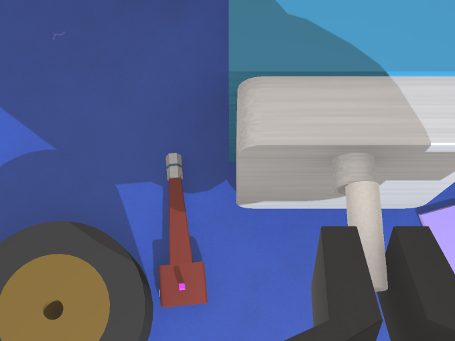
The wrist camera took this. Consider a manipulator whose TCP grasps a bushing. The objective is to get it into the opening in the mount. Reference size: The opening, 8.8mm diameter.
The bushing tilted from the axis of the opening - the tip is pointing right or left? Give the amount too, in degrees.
0.0°
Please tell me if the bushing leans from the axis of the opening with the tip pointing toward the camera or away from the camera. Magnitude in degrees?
0.0°
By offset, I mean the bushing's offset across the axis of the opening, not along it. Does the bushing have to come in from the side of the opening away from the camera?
No
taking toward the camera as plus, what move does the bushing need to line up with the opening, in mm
-4.5 mm
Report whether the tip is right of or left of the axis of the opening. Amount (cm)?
Right, 0.19 cm
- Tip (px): (362, 186)
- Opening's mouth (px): (354, 189)
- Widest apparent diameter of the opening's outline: 34 px
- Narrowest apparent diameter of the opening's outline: 10 px
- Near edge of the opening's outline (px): (354, 184)
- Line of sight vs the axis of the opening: 71.8°
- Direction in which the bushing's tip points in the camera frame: [0.00, -0.96, 0.27]
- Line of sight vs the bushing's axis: 71.5°
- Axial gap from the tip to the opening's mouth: 0.08 cm
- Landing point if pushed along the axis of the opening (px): (361, 183)
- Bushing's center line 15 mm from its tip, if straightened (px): (366, 244)
